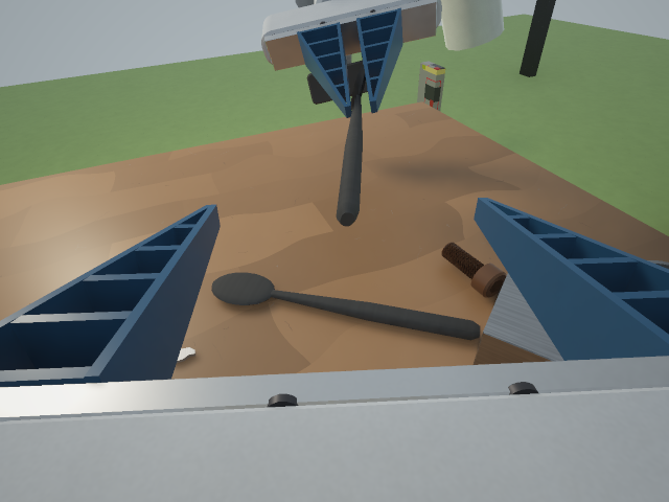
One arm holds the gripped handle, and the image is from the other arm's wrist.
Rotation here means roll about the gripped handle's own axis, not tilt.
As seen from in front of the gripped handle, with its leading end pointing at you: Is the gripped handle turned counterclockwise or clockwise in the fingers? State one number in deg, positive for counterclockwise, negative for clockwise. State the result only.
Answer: -27.5
